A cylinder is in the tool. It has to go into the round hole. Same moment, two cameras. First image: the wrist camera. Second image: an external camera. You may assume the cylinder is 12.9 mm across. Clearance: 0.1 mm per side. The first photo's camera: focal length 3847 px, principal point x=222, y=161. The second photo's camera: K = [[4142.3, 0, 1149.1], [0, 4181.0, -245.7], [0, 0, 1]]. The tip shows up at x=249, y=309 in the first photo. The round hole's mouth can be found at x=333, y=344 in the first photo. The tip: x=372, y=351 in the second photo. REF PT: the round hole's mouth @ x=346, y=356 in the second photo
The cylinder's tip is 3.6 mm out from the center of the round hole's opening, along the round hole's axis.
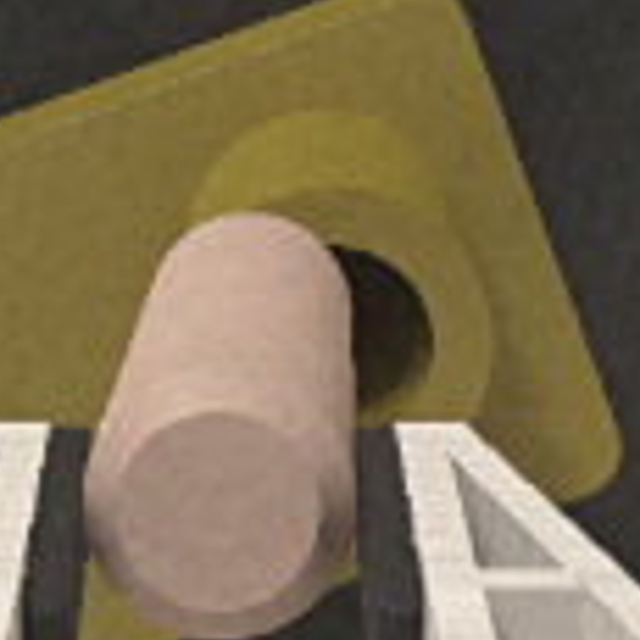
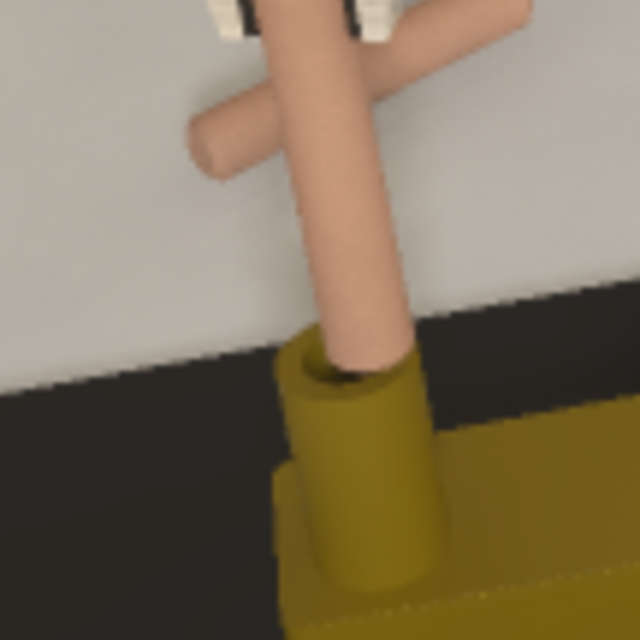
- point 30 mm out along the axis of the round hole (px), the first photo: x=343, y=449
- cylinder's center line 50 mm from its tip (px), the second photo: x=317, y=78
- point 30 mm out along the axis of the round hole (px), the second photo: x=313, y=189
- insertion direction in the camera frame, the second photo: [0.06, 0.87, 0.49]
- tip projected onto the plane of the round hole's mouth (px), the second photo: x=375, y=370
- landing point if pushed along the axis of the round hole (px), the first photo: x=250, y=298
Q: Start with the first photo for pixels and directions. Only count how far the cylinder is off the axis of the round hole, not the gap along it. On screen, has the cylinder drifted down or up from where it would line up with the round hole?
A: Up
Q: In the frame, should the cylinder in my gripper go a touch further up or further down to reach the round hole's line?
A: down
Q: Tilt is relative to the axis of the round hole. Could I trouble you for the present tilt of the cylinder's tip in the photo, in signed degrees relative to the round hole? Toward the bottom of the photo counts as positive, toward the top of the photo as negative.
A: +4°
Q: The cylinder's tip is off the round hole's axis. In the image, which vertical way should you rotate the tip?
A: Up
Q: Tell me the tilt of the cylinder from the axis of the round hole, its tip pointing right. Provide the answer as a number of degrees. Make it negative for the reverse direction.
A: +1
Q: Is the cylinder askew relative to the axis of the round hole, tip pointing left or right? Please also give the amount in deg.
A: right, 1°
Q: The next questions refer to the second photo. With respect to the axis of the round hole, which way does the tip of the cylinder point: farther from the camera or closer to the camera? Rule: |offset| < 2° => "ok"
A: farther
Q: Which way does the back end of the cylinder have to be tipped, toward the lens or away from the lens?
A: Away from the lens
